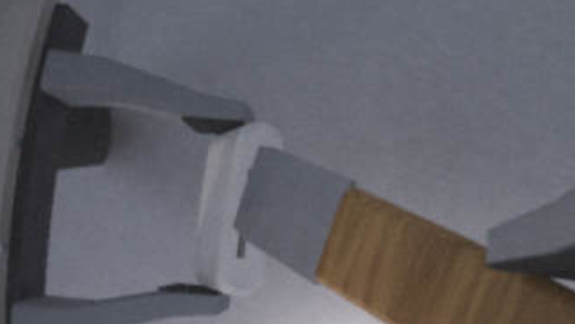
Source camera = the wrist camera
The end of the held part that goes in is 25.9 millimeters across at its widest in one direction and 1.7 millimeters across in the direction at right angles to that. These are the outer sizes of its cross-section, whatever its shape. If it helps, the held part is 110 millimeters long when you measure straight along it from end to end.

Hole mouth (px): (246, 213)
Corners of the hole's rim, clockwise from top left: (248, 167), (256, 169), (244, 258), (236, 258)
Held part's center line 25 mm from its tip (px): (298, 213)
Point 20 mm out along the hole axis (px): (272, 212)
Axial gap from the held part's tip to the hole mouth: 9.8 mm
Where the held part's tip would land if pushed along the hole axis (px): (234, 188)
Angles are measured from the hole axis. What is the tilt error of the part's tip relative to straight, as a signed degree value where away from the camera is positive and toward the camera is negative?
-11.1°
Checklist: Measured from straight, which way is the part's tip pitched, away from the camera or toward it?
The tip is pitched 11.1° toward the camera.
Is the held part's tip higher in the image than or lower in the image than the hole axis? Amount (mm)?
Higher, 7.6 mm
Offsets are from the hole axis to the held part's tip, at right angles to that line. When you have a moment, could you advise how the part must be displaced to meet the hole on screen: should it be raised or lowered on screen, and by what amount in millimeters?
Lowered, 7.6 mm
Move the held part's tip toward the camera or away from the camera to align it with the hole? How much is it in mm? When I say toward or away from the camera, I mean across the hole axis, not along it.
Away, 3.6 mm
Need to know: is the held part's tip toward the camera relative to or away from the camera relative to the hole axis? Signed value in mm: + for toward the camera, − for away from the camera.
3.6
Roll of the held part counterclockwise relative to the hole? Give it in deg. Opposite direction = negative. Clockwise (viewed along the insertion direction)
-2.9
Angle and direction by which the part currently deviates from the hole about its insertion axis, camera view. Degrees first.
2.9° clockwise
